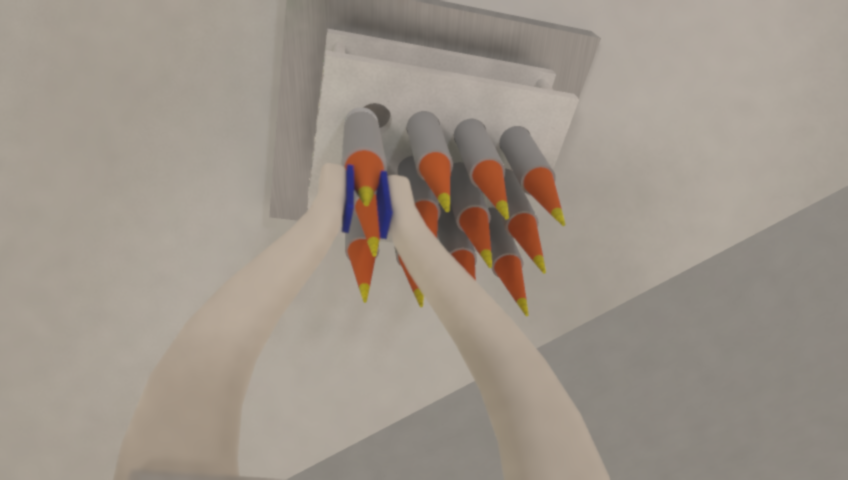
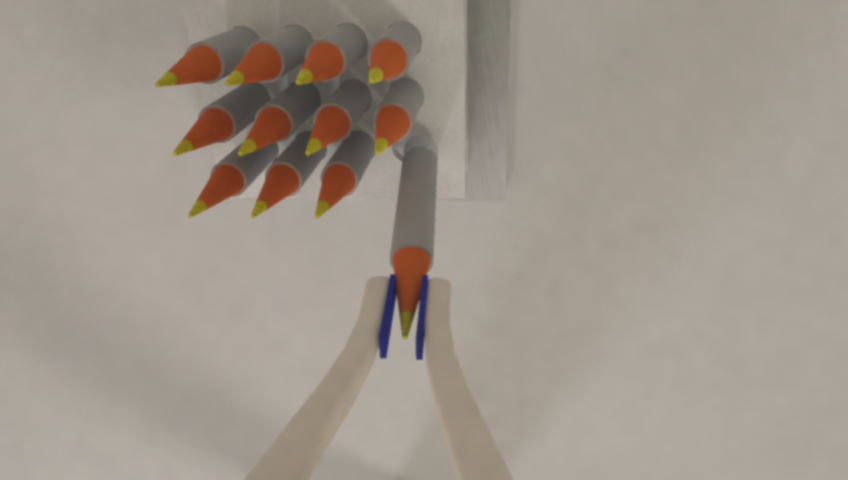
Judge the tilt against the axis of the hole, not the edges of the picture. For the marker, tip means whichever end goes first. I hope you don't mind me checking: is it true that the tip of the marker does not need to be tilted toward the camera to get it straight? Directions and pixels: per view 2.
Yes
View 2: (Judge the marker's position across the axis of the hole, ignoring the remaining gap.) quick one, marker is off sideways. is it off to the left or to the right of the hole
to the right
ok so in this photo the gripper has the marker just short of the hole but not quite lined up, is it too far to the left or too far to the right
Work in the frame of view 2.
too far to the right
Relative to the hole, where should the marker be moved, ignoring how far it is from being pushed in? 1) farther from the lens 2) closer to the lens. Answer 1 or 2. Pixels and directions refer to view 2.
1
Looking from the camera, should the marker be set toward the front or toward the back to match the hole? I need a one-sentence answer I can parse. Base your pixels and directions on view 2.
It should be set toward the back.
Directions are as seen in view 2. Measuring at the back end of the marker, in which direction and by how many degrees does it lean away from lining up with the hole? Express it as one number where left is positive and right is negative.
-7°
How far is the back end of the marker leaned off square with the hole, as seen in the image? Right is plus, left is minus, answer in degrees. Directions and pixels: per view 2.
7°
